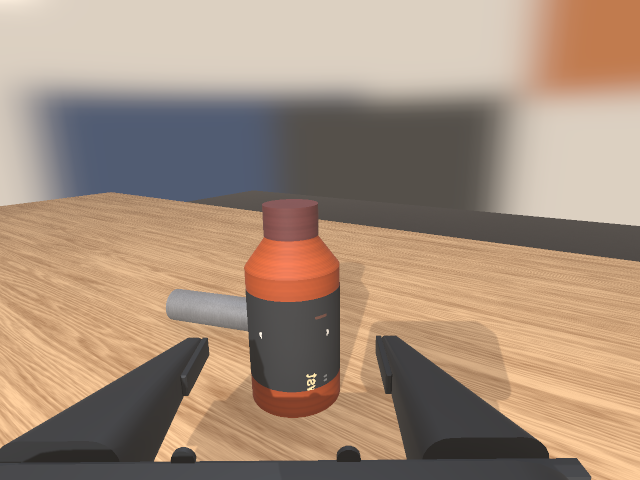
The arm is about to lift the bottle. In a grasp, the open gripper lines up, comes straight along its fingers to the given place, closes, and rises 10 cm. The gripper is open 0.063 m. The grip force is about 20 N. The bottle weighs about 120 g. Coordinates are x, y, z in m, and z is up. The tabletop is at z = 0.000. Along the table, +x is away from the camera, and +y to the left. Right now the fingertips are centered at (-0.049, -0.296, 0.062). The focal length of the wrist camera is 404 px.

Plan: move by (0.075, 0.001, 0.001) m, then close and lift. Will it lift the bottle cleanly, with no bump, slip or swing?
Yes.
